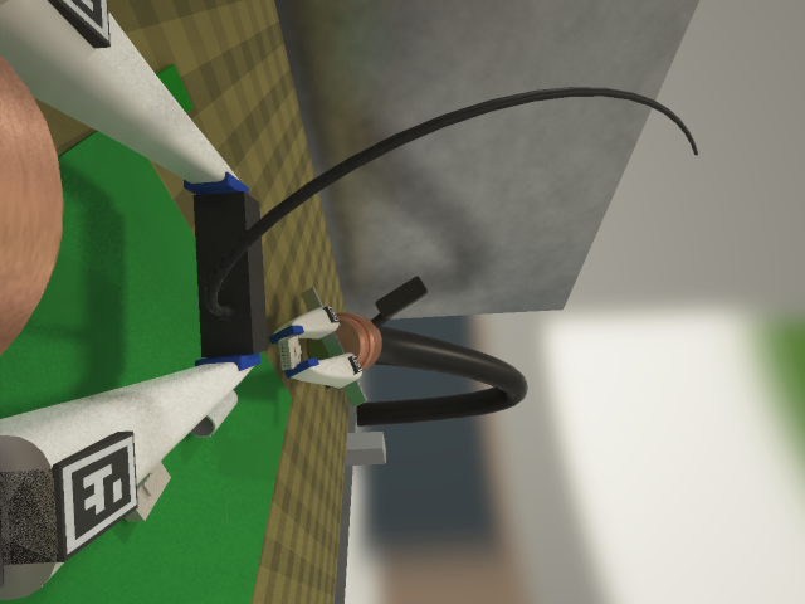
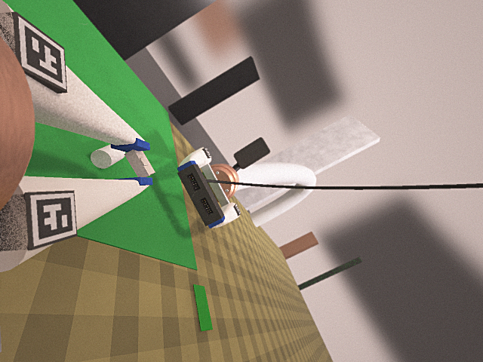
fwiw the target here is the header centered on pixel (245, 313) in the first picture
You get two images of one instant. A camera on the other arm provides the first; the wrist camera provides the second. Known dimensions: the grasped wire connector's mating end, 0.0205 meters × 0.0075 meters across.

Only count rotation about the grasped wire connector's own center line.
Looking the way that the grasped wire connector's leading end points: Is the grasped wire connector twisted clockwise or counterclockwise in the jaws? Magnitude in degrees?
23° counterclockwise

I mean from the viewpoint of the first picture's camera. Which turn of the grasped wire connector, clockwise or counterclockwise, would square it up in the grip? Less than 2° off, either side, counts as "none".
counterclockwise
